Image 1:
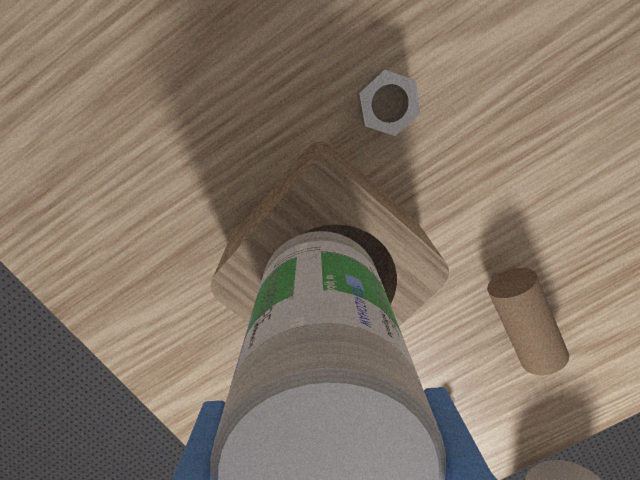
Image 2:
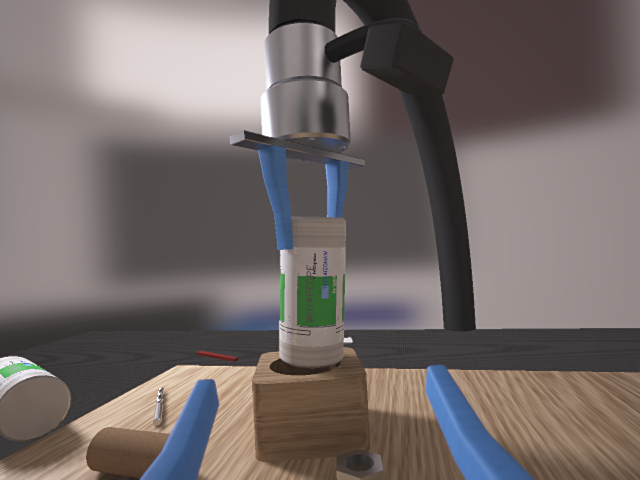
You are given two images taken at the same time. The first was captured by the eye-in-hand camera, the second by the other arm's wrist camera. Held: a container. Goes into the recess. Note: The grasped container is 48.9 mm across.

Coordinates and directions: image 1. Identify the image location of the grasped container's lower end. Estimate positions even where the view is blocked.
(320, 285)

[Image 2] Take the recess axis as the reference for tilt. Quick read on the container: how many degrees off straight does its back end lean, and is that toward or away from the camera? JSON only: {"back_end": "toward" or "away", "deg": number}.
{"back_end": "toward", "deg": 3}

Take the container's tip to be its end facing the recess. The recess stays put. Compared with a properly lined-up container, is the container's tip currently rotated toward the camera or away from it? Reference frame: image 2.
The tip is rotated 3° away from the camera.

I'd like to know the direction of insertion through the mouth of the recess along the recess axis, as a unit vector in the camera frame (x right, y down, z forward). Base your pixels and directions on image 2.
[0.05, 1.00, -0.01]

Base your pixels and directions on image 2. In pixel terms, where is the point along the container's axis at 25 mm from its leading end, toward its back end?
(311, 325)

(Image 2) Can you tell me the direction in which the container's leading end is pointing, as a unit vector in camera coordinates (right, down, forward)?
[-0.02, 1.00, 0.05]

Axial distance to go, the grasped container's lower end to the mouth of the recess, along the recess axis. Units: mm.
3 mm

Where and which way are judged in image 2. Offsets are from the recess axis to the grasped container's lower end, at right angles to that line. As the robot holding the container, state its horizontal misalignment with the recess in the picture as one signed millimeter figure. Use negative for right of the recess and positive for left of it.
-5 mm

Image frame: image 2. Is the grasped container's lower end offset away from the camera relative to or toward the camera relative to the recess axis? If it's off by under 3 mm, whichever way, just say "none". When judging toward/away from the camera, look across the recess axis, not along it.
Away

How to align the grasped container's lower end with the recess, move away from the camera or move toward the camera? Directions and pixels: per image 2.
Toward

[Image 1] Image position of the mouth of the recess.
(334, 283)

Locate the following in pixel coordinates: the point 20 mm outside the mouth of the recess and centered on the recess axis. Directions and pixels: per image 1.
(337, 306)

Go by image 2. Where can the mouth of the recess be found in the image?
(305, 363)

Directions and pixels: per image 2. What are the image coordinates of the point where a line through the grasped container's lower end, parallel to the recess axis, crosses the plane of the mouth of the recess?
(311, 361)

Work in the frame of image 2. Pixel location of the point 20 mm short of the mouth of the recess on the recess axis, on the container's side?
(303, 337)

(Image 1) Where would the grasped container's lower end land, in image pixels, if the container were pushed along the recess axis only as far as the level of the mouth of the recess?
(320, 282)

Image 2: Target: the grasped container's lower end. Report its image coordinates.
(311, 357)

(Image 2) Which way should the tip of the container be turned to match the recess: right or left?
Right
